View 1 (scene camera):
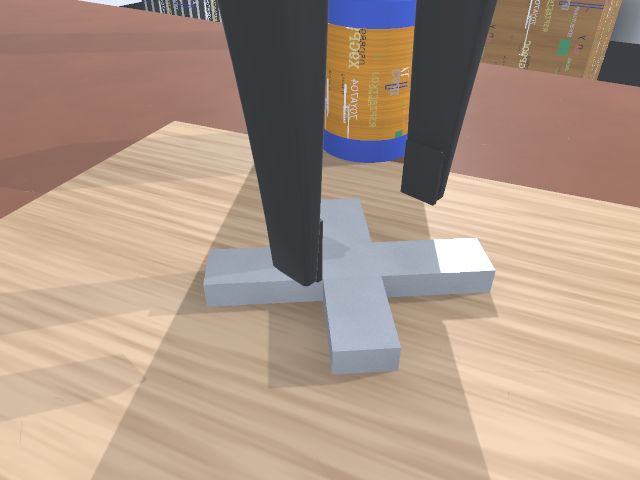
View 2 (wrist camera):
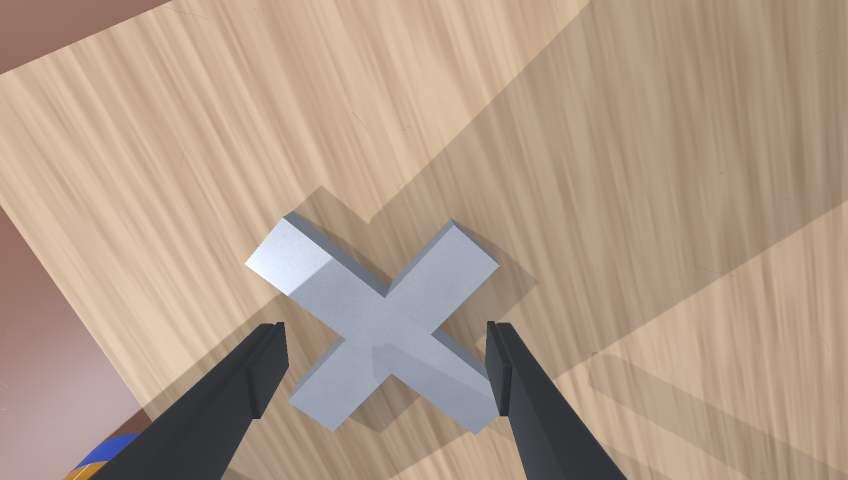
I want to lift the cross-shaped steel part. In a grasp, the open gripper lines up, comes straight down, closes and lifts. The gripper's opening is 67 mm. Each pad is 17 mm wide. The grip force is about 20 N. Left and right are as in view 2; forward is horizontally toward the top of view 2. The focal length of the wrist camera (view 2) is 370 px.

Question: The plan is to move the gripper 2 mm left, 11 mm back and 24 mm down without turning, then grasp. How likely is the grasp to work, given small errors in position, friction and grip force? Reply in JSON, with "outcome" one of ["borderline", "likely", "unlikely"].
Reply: {"outcome": "borderline"}

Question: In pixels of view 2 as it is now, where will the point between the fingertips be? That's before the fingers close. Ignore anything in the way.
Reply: (386, 333)

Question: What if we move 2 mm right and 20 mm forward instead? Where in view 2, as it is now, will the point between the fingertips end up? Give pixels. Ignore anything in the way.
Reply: (392, 288)
